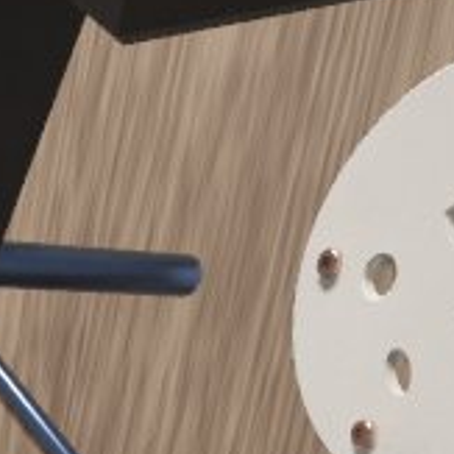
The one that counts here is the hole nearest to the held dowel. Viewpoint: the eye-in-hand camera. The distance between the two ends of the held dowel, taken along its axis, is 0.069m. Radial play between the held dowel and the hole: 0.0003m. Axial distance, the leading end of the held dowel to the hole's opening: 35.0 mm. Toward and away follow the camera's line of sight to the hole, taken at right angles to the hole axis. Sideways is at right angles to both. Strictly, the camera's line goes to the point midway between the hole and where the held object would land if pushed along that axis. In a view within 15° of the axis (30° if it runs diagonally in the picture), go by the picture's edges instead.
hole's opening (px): (378, 276)
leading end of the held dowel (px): (199, 276)
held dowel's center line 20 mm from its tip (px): (83, 269)
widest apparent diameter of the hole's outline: 44 px
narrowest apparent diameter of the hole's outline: 30 px
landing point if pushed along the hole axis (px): (380, 273)
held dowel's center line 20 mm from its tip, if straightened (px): (80, 279)
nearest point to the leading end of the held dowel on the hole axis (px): (197, 280)
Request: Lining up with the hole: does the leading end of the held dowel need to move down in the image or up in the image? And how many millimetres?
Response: down, 0.5 mm
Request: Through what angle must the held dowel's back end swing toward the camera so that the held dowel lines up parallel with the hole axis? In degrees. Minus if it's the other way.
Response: -2
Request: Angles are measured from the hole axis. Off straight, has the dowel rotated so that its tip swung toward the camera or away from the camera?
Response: Away from the camera
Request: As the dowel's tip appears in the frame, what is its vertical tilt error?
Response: Tip tilted down
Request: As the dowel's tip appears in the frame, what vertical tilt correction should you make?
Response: Tip tilted up
